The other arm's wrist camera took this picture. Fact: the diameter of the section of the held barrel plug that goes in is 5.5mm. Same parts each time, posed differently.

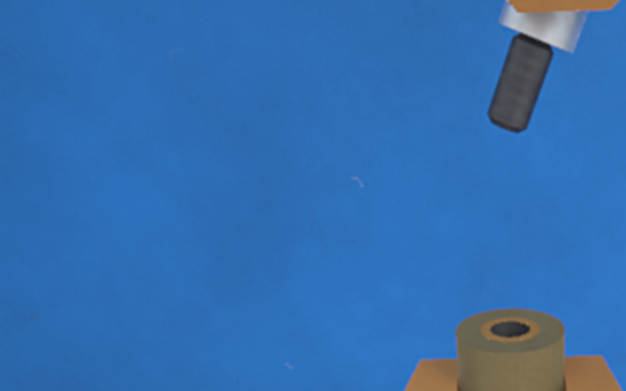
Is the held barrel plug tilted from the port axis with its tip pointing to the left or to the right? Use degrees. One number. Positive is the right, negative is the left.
-22
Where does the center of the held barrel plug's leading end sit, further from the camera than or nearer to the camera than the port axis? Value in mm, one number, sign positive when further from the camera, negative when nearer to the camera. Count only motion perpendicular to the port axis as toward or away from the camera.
+0.1
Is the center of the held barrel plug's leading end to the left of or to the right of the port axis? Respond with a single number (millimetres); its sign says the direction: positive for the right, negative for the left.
-0.1
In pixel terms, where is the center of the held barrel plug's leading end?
(504, 127)

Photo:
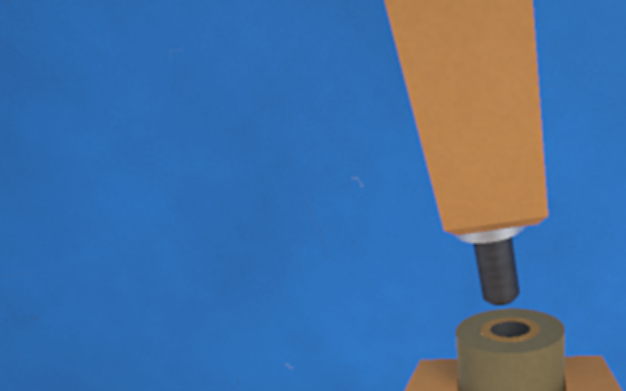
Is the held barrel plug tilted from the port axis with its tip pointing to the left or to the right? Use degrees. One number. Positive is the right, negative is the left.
+7
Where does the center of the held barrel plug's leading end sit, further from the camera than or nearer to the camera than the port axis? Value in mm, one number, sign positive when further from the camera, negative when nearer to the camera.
-0.4
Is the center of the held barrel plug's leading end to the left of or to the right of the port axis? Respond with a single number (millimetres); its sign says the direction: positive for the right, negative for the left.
-1.1
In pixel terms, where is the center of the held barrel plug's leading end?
(502, 299)

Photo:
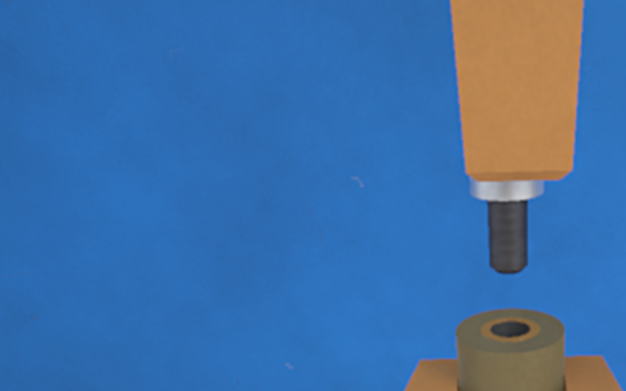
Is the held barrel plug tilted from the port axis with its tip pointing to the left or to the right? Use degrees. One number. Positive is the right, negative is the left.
0
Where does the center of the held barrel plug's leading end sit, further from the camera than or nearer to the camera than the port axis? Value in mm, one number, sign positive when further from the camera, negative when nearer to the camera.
0.0
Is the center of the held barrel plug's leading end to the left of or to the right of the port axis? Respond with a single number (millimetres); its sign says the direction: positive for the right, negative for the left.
0.0
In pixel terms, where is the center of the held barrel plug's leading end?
(508, 269)

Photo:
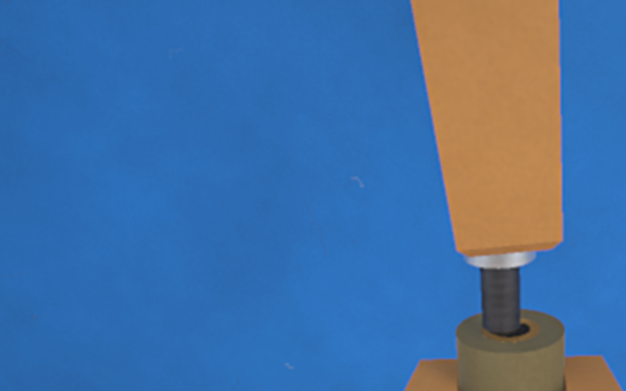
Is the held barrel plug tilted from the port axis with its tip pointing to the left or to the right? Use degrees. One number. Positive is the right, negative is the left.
0
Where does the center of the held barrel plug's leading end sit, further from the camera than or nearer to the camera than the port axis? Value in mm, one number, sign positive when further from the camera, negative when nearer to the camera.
-3.6
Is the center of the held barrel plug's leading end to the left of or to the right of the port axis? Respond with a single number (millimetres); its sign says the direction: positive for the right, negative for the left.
-1.2
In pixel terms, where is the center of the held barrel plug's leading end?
(501, 329)

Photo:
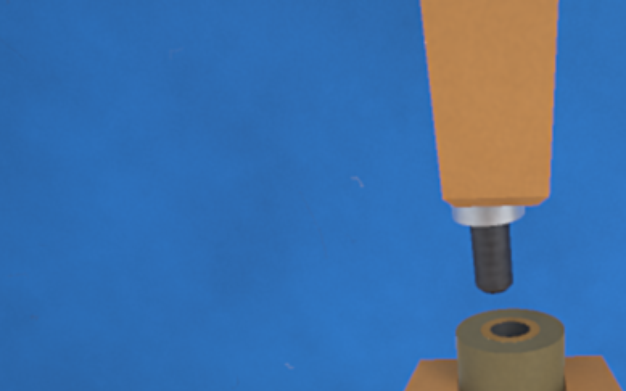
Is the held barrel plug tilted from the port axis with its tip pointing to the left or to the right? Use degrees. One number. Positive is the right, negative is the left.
+3
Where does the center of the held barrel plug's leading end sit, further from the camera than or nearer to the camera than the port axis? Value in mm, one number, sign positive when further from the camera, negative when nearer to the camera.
-0.3
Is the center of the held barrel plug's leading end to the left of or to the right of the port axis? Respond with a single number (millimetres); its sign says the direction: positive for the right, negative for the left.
-2.1
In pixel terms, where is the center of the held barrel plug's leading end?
(494, 288)

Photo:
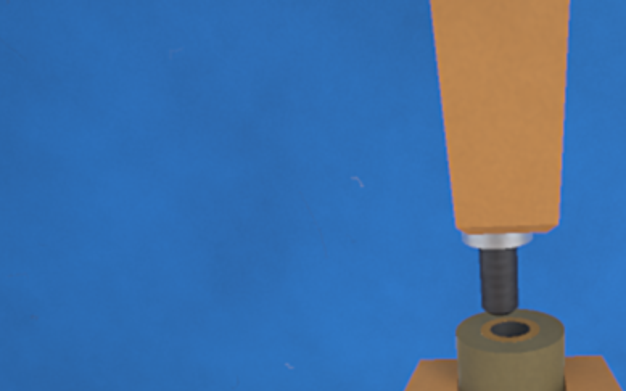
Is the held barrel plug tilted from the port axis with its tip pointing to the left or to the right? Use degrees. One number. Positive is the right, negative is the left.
0
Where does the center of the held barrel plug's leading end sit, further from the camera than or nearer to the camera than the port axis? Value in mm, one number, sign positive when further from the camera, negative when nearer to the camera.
0.0
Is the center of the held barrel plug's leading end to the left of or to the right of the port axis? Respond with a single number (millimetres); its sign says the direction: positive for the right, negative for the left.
-1.4
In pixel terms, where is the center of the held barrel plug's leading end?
(500, 310)

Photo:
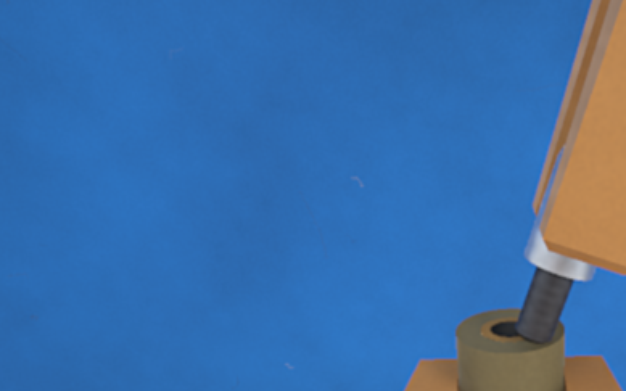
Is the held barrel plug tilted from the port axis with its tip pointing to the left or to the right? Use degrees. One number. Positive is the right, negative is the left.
-19
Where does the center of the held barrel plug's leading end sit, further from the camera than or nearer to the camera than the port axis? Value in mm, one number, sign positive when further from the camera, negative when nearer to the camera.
-5.1
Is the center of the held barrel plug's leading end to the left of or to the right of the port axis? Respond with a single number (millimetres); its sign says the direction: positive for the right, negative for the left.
+3.1
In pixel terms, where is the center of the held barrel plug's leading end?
(531, 338)

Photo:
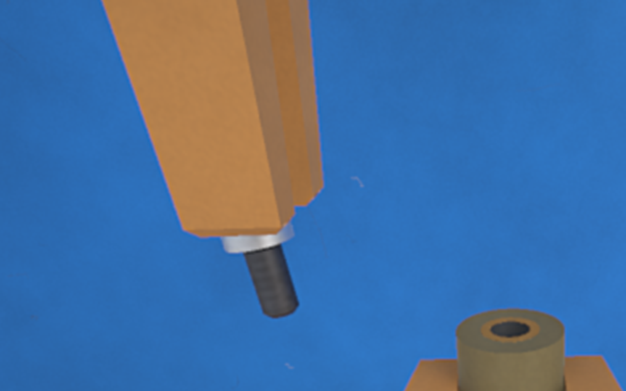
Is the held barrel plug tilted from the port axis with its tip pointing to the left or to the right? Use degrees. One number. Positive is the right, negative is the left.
+7
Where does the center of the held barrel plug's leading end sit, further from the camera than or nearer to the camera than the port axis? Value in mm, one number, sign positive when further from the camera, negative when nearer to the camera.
+7.9
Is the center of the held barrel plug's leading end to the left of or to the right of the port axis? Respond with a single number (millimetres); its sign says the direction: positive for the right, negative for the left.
-33.2
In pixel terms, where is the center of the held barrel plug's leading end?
(282, 313)
